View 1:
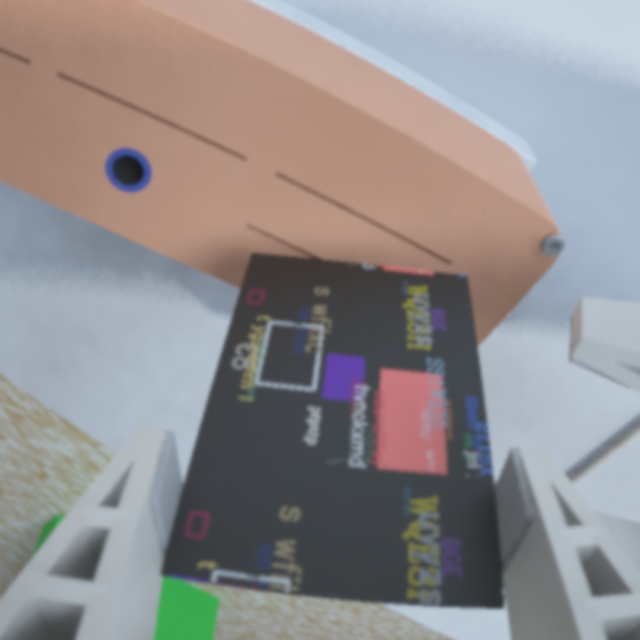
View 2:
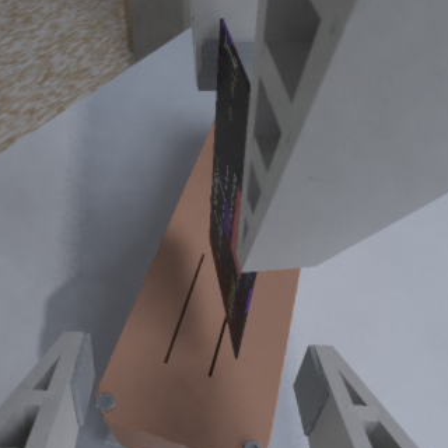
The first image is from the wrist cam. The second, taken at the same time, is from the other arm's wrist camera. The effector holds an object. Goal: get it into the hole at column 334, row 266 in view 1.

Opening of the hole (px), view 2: (186, 303)
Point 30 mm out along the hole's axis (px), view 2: (188, 263)
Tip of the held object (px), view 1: (360, 263)
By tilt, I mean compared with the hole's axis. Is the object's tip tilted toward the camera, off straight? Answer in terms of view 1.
Yes.
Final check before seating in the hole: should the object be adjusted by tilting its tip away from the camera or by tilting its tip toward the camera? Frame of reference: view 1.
It should be adjusted by tilting its tip 2.0° away from the camera.
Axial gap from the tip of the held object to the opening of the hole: 16.4 mm
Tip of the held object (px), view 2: (221, 293)
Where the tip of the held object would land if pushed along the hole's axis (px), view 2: (217, 312)
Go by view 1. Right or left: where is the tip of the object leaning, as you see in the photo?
right
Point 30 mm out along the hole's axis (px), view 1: (330, 336)
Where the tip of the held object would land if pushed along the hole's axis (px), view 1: (360, 230)
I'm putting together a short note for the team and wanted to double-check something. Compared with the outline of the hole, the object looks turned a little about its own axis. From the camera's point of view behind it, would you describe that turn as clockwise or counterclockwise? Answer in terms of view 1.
Counterclockwise
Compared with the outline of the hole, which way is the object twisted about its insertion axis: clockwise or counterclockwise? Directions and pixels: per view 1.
It's twisted counterclockwise.
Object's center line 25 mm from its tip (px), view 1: (355, 331)
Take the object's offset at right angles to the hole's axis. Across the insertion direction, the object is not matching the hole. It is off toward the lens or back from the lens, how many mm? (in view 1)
Toward the lens, 12.2 mm.
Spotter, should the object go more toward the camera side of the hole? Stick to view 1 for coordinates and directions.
No
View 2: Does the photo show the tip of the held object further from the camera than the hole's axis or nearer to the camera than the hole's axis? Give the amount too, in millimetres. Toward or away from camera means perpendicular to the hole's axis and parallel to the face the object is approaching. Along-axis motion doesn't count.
2.4 mm nearer
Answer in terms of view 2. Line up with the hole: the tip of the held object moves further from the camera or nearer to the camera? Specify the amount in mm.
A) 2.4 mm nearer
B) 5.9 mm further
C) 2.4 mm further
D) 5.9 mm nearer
C
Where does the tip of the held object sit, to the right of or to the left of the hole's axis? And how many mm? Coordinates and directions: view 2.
13.6 mm right
